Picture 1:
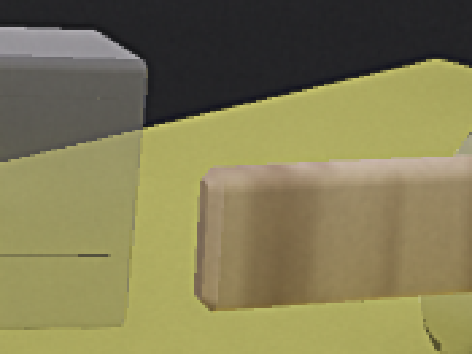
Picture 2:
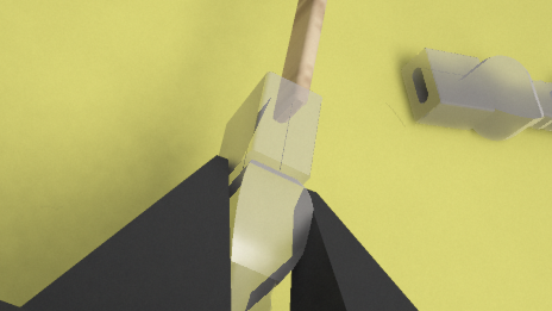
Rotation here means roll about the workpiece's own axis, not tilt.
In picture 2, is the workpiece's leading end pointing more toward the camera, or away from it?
away
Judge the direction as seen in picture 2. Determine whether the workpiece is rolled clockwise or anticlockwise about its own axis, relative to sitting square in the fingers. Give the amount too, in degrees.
9° clockwise
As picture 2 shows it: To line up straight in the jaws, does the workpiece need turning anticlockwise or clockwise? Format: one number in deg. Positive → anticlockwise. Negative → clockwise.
9
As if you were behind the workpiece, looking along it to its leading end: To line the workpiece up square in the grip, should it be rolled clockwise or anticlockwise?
anticlockwise
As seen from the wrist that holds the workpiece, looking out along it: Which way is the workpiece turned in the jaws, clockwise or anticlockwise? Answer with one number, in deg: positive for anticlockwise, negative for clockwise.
-9
